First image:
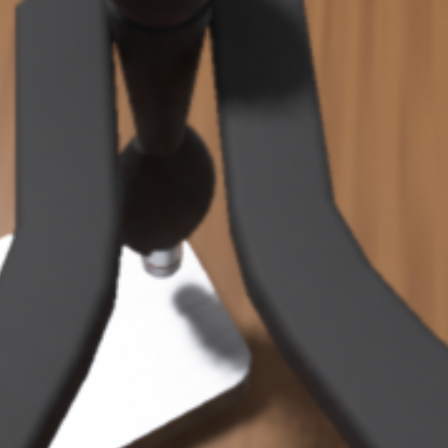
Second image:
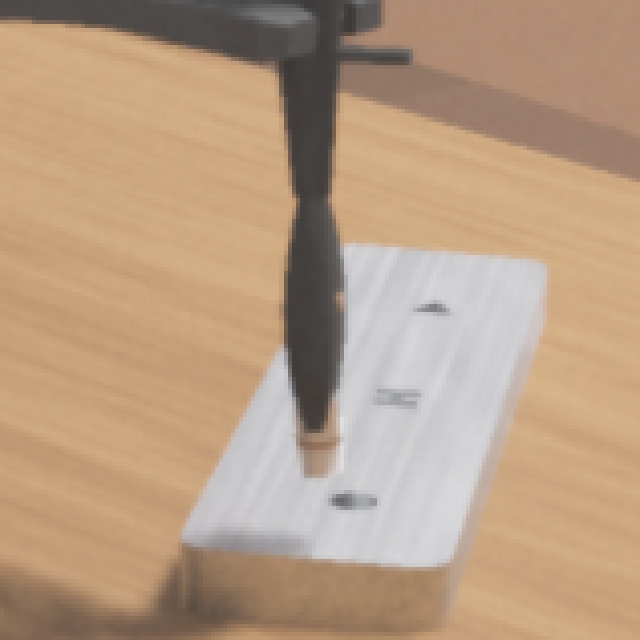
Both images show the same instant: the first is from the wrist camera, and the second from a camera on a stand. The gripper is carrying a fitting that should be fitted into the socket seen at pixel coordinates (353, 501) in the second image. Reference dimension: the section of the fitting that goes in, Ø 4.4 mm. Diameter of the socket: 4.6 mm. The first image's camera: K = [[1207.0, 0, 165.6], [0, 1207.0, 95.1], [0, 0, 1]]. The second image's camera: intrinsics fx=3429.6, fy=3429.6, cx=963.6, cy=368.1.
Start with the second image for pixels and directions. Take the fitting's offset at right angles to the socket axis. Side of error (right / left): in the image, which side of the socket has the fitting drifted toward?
Left

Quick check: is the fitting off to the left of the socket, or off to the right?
It's off to the left.

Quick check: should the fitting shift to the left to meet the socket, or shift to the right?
It should shift to the right.

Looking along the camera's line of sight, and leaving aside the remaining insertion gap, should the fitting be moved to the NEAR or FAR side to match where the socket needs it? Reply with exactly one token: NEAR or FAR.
FAR

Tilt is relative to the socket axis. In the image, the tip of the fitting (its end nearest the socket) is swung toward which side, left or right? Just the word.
right

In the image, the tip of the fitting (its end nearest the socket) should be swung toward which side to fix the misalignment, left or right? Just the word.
left

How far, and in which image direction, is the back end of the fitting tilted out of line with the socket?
4° to the left
